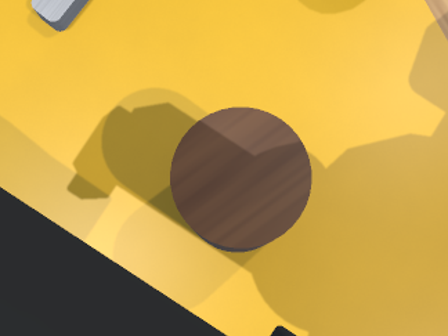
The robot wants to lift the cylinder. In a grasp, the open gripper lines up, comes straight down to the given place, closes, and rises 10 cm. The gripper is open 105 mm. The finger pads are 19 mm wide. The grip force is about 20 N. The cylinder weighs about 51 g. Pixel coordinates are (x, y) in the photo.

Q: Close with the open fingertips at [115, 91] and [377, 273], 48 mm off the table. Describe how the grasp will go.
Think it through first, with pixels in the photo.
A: Way in: clear.
The fingers overlap it by 5 mm from their tips.
Width at the pads: 45 mm
Once gripped, the pads press on it head-on.
Weight: about 51 g
Center of mass: [238, 190], 1 mm horizontally from the middle of where it's gripped
The pads can hold that.
Answer: It's held firmly, and lifts cleanly.
